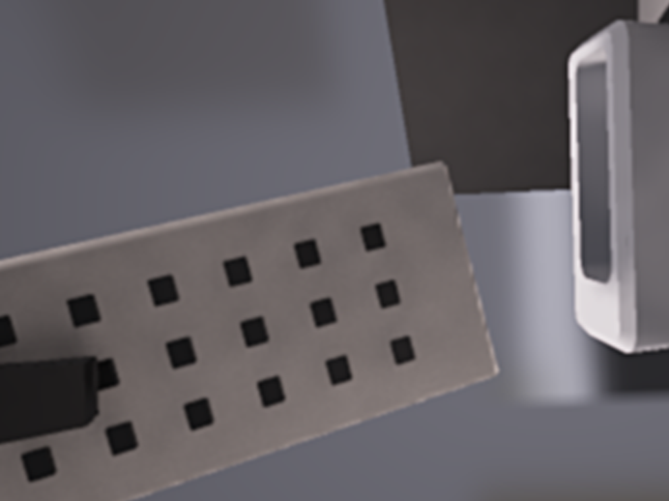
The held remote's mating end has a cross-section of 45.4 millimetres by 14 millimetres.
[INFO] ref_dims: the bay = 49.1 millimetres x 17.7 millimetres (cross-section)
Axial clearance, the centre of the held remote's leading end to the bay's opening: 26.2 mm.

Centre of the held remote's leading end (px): [467, 266]
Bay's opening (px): [592, 167]
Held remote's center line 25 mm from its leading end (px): [346, 300]
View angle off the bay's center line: 67 degrees
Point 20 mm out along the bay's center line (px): [501, 168]
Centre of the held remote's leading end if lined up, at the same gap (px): [472, 168]
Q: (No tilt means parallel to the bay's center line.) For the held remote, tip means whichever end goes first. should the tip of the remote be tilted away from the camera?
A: yes
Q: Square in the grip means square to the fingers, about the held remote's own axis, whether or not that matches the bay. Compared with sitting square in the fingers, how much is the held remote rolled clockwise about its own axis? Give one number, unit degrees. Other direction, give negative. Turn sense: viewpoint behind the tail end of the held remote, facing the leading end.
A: 0
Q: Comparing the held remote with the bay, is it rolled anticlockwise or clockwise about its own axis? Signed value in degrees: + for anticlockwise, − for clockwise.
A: 1
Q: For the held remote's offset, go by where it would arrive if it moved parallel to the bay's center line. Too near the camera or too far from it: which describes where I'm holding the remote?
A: Too far from it.
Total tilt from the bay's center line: 13 degrees
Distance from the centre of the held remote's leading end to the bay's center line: 22 mm
